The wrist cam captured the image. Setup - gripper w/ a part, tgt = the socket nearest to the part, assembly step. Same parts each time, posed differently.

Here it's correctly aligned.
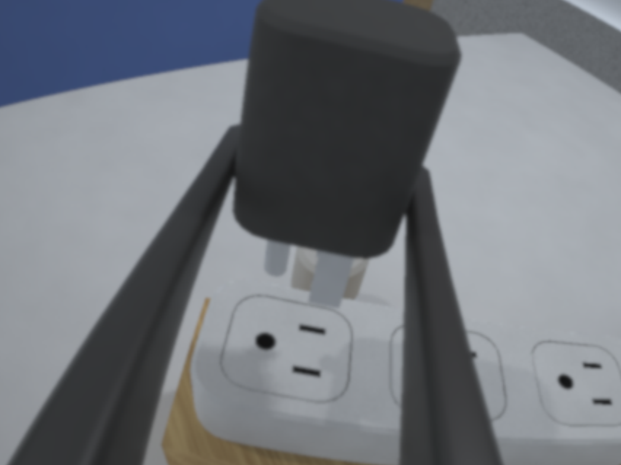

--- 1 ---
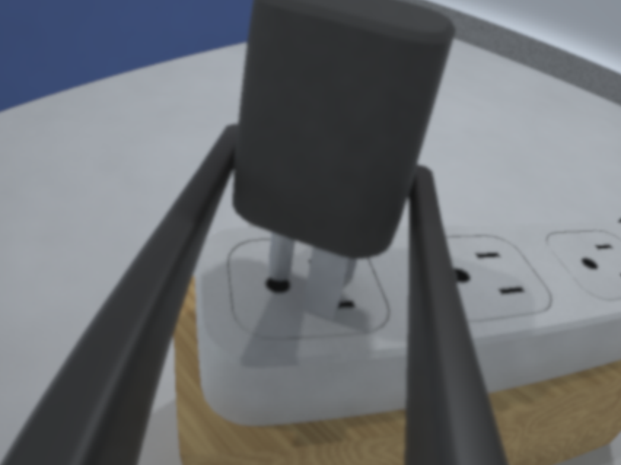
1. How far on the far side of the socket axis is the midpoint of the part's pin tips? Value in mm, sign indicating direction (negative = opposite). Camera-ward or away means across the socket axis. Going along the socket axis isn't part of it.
-0.2
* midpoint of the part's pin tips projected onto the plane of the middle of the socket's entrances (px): (305, 284)
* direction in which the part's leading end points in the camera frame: [-0.24, 0.84, 0.48]
